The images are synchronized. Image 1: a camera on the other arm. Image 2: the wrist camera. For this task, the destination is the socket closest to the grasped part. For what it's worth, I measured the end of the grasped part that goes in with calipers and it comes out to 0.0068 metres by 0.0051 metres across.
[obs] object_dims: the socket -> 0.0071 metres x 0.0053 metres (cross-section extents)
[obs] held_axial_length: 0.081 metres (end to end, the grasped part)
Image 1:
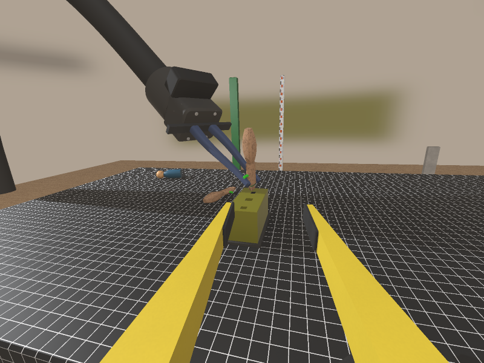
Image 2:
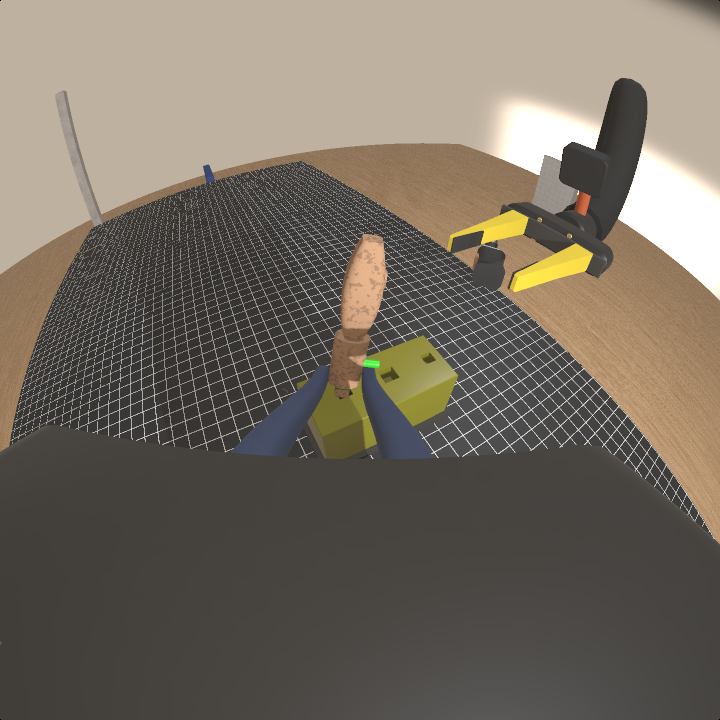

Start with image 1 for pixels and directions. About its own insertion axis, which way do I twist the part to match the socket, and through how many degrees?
Counterclockwise, through 27 degrees.

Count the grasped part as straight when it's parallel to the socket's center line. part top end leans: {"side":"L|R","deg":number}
{"side":"L","deg":2}

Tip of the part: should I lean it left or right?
Left.

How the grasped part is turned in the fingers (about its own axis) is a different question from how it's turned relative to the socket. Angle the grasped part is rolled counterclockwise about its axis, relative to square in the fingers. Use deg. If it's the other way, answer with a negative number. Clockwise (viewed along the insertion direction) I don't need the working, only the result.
+1

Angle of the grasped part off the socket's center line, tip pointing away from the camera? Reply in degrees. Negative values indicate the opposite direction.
+10

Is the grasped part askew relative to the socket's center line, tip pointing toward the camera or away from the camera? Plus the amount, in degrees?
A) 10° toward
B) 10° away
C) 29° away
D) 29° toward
B

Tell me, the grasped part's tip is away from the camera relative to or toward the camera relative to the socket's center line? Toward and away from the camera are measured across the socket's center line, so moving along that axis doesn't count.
Away

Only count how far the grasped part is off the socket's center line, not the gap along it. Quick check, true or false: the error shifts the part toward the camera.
False

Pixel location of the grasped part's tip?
[252, 189]

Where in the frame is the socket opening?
[253, 192]

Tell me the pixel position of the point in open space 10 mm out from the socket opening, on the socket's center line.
[253, 185]

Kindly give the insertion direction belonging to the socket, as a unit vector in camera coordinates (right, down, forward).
[0.03, 0.96, 0.27]

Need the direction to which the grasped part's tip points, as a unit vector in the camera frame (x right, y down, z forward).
[0.07, 0.90, 0.44]

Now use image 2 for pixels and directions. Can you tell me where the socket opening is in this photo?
[344, 392]

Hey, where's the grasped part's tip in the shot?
[341, 393]

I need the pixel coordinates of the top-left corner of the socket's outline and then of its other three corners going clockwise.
[335, 391], [348, 386], [352, 394], [340, 399]

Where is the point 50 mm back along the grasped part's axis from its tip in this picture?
[357, 311]

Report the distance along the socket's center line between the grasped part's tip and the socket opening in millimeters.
4 mm

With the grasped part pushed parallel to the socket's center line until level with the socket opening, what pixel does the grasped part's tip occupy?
[341, 397]

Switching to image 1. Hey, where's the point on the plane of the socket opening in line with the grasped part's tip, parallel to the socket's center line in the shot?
[252, 191]
